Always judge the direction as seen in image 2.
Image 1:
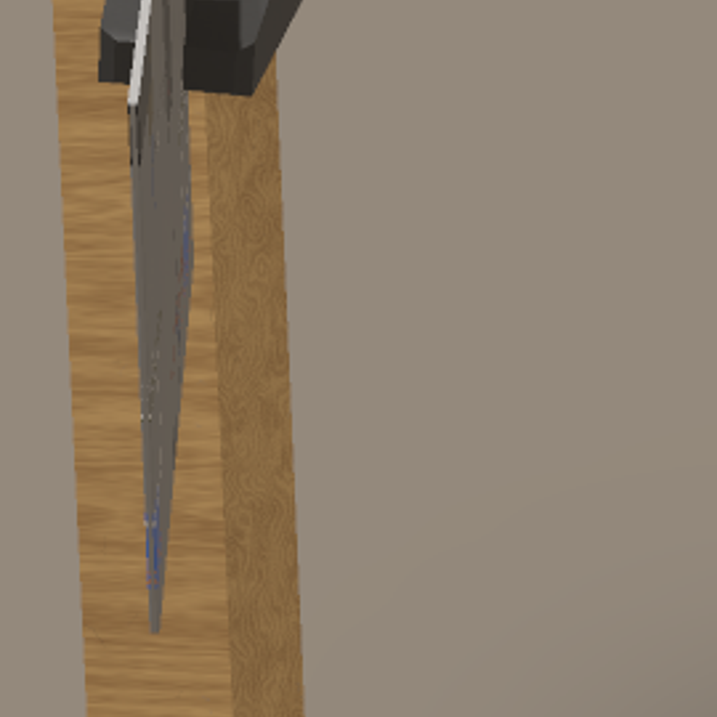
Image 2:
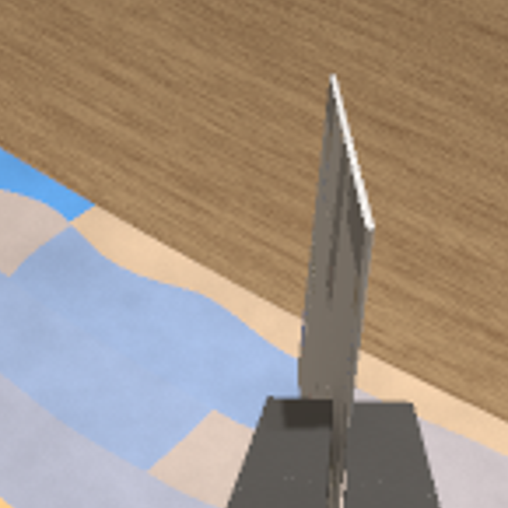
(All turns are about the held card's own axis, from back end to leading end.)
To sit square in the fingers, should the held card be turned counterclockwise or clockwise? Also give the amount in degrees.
counterclockwise, 4°
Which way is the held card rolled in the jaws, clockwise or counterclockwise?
clockwise
